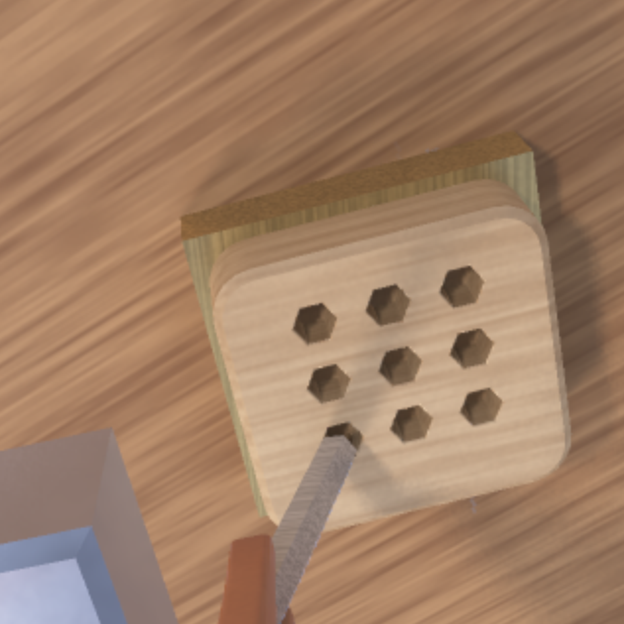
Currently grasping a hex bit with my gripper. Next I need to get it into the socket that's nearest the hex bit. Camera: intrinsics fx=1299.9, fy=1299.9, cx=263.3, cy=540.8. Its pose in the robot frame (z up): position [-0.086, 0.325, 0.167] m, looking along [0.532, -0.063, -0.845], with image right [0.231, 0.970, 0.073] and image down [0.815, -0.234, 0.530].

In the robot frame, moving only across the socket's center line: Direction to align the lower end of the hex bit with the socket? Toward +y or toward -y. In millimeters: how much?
0.9 mm +y
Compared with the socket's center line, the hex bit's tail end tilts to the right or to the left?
left
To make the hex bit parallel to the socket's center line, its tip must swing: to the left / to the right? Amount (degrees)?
17° left
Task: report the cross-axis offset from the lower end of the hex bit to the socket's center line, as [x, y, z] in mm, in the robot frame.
[0.1, 0.9, 0.0]
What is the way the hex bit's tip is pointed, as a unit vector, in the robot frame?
[0.13, 0.29, -0.95]
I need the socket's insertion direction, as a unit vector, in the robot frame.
[0.00, 0.00, -1.00]
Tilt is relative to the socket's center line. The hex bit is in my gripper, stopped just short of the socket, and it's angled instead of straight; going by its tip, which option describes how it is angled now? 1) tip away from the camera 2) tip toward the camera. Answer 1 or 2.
1
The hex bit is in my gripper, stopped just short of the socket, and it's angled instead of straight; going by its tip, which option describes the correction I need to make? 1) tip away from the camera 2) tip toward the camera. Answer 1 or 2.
2
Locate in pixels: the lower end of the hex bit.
(337, 451)
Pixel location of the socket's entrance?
(342, 441)
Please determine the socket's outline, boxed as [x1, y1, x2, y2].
[322, 423, 362, 459]
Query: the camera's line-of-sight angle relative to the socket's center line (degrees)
29
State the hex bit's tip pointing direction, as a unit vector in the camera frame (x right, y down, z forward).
[0.24, -0.46, 0.85]
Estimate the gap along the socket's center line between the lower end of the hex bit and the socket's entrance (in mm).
2.4
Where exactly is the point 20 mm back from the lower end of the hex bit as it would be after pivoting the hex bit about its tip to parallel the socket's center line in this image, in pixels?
(359, 535)
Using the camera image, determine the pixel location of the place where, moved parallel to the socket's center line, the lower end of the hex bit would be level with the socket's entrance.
(335, 442)
